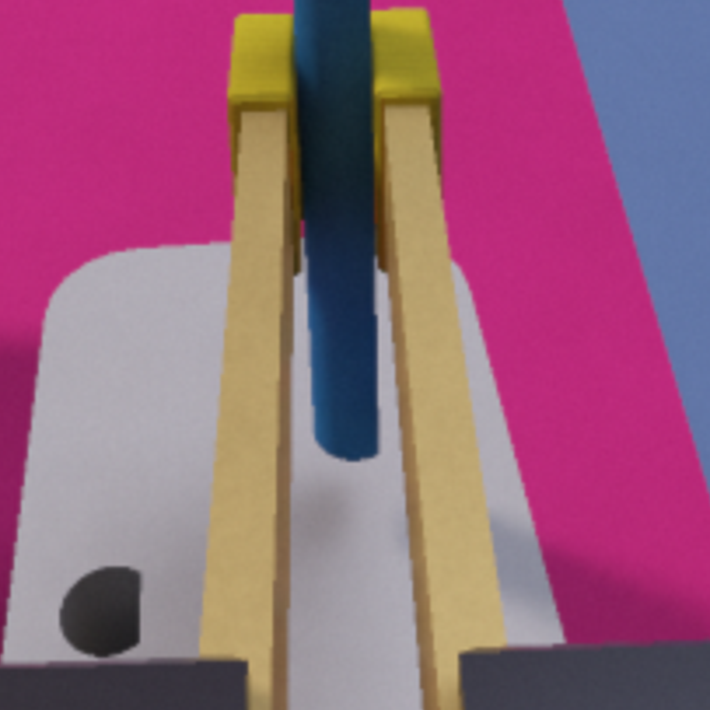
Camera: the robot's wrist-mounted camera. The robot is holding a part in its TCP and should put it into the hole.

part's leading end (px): (354,429)
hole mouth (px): (109,610)
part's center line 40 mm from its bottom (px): (345,110)
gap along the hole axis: 9.9 mm
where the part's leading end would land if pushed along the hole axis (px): (353,494)
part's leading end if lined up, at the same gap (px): (101,543)
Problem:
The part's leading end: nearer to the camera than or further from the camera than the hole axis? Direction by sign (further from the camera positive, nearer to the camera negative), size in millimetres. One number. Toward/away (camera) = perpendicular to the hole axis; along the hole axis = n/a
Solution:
11.0
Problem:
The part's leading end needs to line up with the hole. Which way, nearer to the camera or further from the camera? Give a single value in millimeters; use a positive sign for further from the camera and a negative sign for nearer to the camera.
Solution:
-11.0
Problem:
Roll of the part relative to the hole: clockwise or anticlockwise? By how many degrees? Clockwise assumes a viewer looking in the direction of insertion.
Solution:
clockwise, 5°
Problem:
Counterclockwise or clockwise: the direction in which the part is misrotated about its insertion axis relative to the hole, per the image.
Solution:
clockwise
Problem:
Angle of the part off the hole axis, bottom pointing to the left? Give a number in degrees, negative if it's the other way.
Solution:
-1
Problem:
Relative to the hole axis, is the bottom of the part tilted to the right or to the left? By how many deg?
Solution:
right, 1°
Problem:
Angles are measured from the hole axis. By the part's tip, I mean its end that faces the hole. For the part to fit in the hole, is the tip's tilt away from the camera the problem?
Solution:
No
